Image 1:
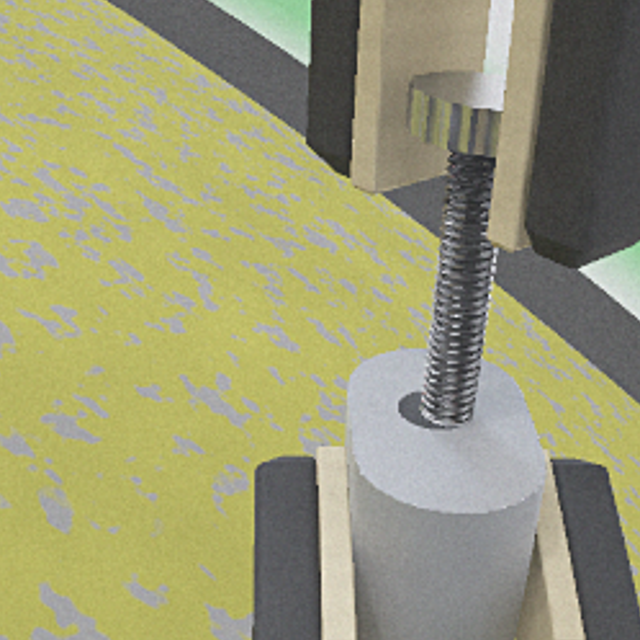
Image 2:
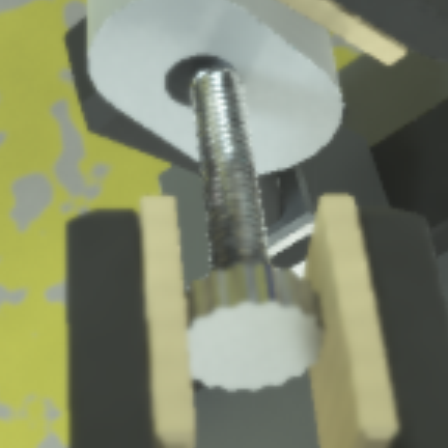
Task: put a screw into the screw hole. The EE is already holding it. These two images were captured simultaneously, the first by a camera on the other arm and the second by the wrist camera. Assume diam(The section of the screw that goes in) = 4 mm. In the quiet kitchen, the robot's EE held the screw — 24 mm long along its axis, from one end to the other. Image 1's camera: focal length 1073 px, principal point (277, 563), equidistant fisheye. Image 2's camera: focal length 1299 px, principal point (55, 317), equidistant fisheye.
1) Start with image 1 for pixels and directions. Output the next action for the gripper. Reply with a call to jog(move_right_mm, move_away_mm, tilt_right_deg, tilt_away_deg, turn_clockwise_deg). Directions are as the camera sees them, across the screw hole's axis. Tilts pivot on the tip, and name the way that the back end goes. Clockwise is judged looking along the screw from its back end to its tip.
jog(-0.8, 0.8, -2, 0, 0)
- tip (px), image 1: (446, 413)
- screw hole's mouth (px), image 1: (435, 409)
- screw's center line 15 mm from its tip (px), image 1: (471, 220)
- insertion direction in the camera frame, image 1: [0.00, 0.77, 0.64]
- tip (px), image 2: (216, 84)
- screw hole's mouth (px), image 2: (201, 81)
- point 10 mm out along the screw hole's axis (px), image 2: (210, 182)
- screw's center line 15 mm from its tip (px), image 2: (237, 239)
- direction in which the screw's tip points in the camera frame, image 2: [-0.01, -0.80, 0.60]
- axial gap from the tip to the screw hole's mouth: 0.2 mm
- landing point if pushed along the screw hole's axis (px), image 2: (216, 83)
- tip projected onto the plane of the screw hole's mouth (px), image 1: (446, 416)
